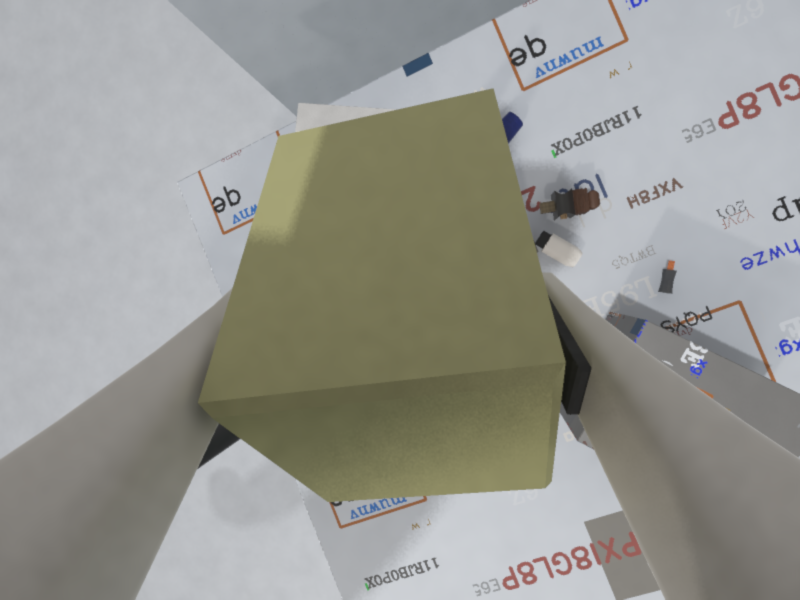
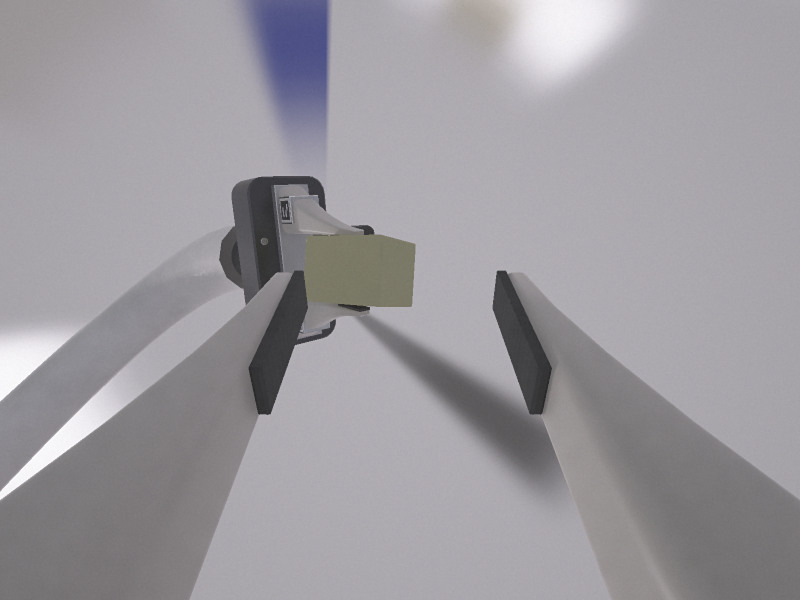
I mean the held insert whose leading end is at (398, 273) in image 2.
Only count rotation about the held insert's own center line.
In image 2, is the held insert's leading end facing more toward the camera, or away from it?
toward
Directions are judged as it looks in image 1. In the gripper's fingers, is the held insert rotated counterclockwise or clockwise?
counterclockwise
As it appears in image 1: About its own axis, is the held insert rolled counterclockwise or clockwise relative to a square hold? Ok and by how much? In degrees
counterclockwise, 13°
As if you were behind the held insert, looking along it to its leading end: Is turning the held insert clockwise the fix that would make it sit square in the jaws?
yes
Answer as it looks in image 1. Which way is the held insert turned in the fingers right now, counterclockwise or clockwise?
counterclockwise
